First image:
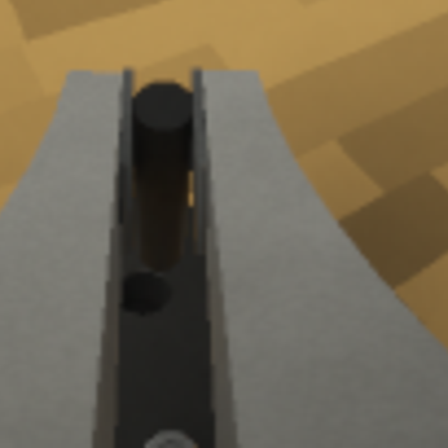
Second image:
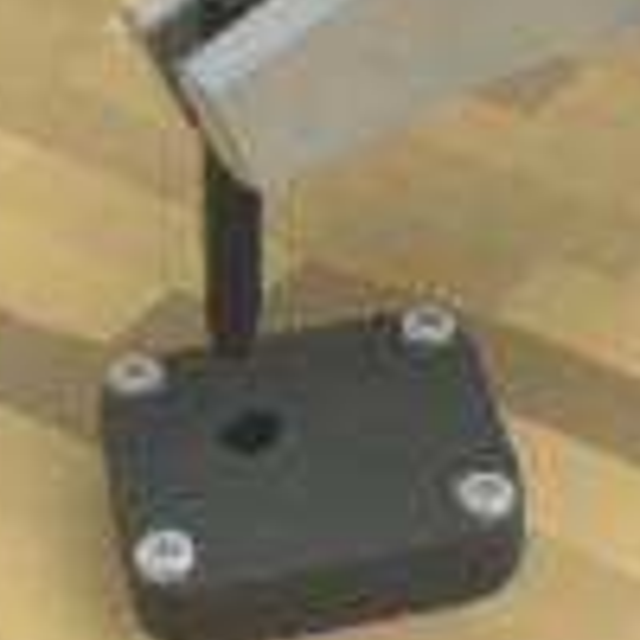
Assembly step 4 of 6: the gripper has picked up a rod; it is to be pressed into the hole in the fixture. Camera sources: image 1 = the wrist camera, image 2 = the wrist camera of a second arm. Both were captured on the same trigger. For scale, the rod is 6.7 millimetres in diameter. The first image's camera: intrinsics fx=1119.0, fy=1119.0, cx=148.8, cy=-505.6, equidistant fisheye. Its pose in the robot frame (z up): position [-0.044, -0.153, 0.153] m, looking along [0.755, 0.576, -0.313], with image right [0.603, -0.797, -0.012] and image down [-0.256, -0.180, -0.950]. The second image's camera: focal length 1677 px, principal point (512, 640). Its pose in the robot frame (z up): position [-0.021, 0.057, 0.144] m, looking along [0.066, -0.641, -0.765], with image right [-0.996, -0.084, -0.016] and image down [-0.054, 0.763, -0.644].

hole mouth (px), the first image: (143, 291)
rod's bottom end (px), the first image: (160, 258)
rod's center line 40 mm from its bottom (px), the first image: (163, 124)
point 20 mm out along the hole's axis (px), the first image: (140, 220)
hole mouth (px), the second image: (249, 429)
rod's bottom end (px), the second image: (232, 350)
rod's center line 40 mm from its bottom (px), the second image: (231, 33)
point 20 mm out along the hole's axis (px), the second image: (225, 302)
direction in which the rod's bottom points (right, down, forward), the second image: [-0.11, 0.71, 0.69]
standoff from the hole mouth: 10.7 mm
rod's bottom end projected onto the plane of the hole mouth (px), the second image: (244, 416)
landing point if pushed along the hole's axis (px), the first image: (160, 294)
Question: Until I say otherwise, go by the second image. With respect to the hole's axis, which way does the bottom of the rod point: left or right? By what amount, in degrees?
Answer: left, 9 degrees
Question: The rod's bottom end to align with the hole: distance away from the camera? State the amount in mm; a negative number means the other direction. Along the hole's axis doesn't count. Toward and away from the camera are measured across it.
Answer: -2.6
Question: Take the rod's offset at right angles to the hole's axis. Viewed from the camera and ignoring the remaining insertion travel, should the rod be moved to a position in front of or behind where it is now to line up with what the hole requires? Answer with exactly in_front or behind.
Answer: in_front
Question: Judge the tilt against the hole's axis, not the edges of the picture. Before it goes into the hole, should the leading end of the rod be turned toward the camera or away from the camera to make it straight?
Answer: away
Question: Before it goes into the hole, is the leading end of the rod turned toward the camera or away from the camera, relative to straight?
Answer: toward
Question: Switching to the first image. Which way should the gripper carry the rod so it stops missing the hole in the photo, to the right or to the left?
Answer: It should carry it to the left.
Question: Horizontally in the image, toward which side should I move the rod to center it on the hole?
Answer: The left.
